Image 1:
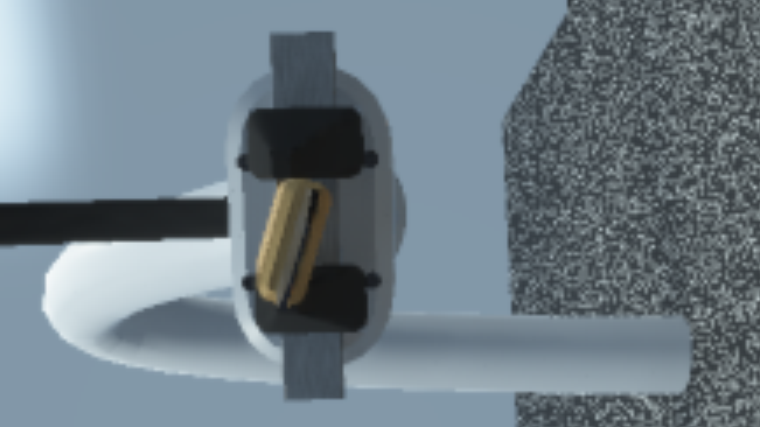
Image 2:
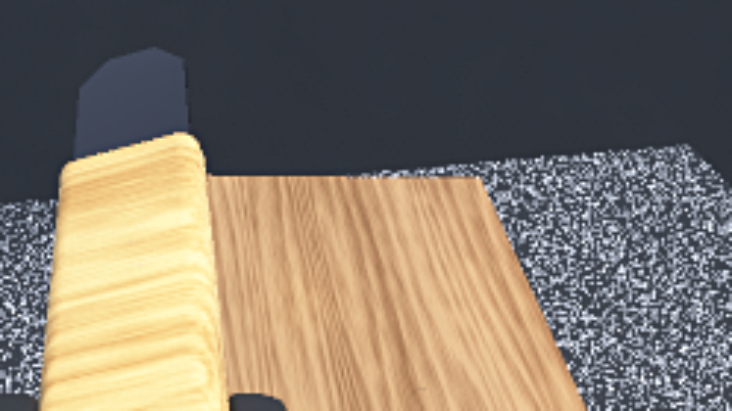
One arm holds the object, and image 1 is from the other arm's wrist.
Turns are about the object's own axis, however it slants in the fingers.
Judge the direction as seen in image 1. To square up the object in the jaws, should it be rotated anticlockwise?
Yes
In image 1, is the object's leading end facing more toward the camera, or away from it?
Toward
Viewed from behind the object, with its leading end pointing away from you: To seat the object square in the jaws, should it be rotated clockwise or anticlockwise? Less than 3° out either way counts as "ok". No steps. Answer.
Clockwise
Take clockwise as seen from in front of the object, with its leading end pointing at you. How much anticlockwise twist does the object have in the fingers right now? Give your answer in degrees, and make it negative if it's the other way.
-18.3
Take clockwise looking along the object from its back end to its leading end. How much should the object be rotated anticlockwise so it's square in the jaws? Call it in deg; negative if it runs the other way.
-18.3
